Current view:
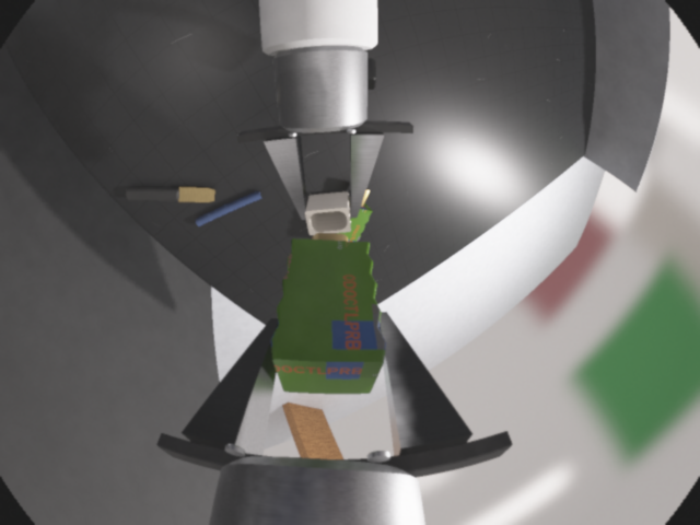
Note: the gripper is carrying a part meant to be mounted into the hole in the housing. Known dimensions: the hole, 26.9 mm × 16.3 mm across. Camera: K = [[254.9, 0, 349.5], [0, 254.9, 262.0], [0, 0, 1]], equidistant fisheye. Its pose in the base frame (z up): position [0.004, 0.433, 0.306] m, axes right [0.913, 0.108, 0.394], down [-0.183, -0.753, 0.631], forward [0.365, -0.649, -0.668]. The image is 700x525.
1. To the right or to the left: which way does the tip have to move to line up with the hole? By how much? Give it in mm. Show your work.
Tip at [330, 240], hole at [328, 221]
Gap along the axis ≈ 20.1 mm
Pushed straight in, it lands at [330, 224]
Its miss has a component of 2.4 px to the right
Scale that way ≈ 1.38 px/mm
Offset = 2.4 / 1.38 = 1.7 mm
=> left, 1.7 mm
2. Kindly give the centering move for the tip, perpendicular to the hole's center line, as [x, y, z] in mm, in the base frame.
[-1.7, 2.2, -0.7]
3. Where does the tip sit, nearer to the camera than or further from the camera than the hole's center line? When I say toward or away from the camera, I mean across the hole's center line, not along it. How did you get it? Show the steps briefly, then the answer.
Tip at [330, 240], hole at [328, 221]
Gap along the axis ≈ 20.1 mm
Pushed straight in, it lands at [330, 224]
Its miss has a component of 2.6 px further from the camera
Scale that way ≈ 1.17 px/mm
Offset = 2.6 / 1.17 = 2.2 mm
=> further
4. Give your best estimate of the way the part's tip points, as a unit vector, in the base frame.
[0.36, -0.01, -0.93]
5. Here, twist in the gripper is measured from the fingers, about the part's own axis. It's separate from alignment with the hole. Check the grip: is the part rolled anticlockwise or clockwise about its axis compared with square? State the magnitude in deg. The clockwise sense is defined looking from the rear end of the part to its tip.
clockwise, 9°
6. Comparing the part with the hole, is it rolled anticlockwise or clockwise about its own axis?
clockwise
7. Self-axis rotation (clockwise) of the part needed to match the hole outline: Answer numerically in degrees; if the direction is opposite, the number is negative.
-9
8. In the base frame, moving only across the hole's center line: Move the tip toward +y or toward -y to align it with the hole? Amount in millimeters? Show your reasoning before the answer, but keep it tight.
Move to the right ≈ -1.8 mm, along [0.93, 0.02, 0.36]
Move further from the camera ≈ -2.2 mm, along [0.01, -1.00, 0.01]
y: -1.8 × 0.02 + -2.2 × -1.0 = 2.2 mm
=> +y, 2.2 mm
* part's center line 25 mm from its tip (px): [329, 265]
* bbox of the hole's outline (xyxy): [309, 211, 347, 231]
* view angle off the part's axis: 35°
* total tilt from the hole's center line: 1°
